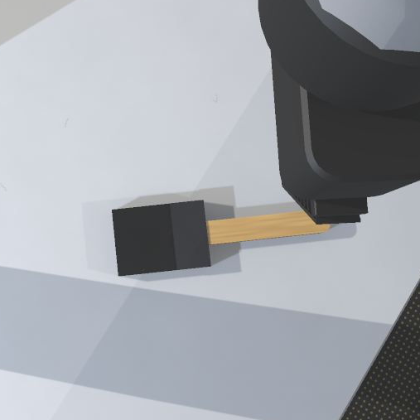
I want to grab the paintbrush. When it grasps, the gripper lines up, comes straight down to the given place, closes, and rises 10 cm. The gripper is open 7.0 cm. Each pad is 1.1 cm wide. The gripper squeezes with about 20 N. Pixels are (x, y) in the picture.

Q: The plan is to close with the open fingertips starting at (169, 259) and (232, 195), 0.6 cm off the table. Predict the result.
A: A finger hits the paintbrush on the way in.
